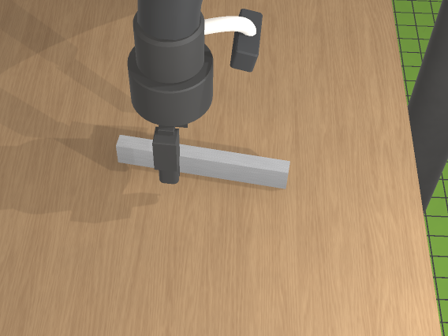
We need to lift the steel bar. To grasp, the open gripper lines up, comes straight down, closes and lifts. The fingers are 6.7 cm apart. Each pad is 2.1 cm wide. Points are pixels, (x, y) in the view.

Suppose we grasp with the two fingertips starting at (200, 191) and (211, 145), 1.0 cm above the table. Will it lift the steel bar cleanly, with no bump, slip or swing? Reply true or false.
true
